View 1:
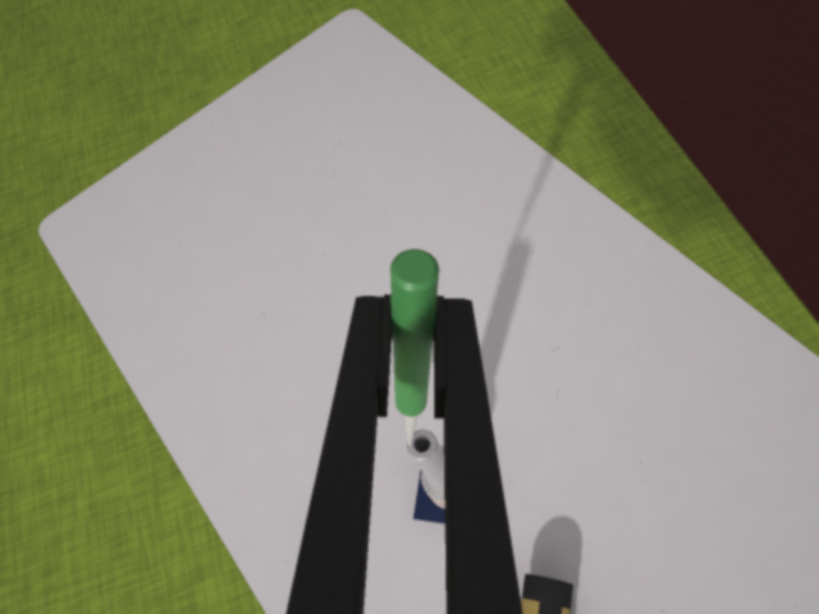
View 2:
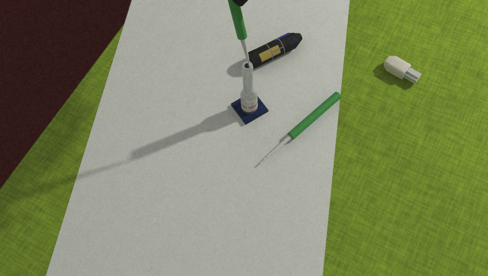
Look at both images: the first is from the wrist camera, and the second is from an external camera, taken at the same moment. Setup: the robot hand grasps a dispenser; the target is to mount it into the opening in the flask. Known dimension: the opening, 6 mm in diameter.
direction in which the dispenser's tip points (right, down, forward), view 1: [-0.01, 0.47, 0.88]
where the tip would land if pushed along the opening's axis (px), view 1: (409, 444)
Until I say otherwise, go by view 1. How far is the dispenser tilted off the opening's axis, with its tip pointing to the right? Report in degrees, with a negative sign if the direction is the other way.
-10.5
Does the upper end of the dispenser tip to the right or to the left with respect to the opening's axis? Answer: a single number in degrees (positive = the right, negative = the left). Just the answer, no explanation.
10.5
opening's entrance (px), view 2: (247, 65)
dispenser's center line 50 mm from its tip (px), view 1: (411, 395)
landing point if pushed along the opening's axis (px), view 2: (250, 68)
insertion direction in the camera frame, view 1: [0.17, 0.45, 0.88]
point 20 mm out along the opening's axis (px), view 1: (412, 428)
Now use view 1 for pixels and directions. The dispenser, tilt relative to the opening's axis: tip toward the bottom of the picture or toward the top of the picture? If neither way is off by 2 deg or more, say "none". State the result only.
none
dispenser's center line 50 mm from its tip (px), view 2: (241, 32)
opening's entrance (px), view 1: (421, 444)
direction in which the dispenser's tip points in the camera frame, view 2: [0.17, 0.55, 0.82]
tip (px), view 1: (409, 444)
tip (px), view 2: (250, 68)
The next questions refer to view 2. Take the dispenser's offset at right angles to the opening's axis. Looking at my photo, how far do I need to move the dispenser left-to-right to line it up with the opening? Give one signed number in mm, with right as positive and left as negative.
-2.7 mm
